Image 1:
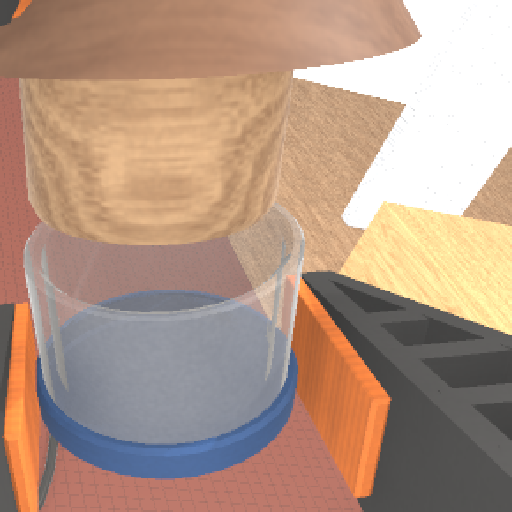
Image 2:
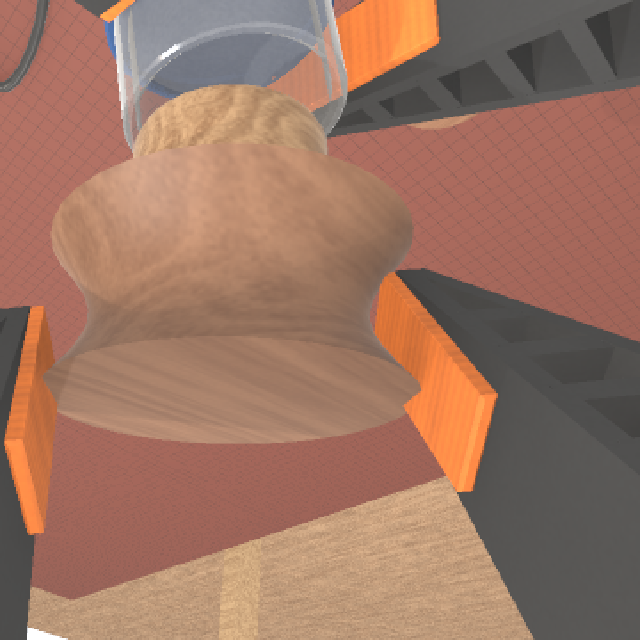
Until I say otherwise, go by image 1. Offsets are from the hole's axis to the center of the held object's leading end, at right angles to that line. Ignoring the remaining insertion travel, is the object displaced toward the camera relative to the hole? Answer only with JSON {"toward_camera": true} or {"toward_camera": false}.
{"toward_camera": false}
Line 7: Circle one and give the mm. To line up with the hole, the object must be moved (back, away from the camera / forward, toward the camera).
Forward, toward the camera, 2 mm
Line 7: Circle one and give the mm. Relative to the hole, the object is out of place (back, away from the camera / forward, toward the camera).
Back, away from the camera, 2 mm
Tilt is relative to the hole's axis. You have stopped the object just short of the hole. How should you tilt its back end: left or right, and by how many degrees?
Left, 3°
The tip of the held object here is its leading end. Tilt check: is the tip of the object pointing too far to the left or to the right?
left
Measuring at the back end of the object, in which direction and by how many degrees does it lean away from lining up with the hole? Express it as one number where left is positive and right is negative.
-3°
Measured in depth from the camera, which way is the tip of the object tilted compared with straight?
Toward the camera
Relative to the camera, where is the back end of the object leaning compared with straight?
Away from the camera
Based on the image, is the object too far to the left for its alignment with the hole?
Yes
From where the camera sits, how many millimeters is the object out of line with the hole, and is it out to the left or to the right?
1 mm, to the left
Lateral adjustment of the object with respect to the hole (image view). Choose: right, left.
Right
